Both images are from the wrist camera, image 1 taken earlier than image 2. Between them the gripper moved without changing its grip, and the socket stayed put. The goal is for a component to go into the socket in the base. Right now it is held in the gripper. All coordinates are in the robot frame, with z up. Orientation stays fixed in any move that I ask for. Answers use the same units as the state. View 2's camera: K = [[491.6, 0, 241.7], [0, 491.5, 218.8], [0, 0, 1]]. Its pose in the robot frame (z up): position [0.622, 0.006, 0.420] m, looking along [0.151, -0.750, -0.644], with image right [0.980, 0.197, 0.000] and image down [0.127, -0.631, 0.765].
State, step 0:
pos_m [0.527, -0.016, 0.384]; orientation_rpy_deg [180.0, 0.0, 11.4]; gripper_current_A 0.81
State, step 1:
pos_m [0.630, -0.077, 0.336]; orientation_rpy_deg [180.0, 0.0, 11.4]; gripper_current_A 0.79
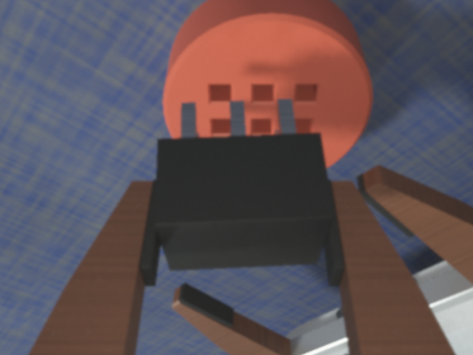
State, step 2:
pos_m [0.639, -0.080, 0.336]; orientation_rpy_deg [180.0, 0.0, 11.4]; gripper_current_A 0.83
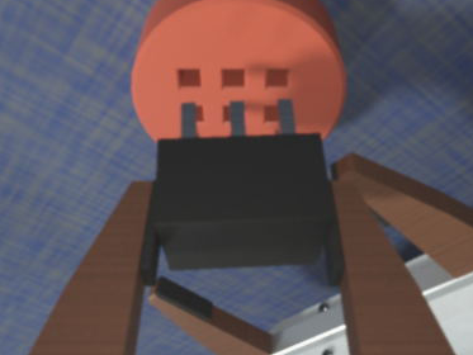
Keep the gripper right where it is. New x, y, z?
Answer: [0.639, -0.080, 0.336]

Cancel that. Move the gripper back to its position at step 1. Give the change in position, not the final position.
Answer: [-0.009, 0.003, 0.000]
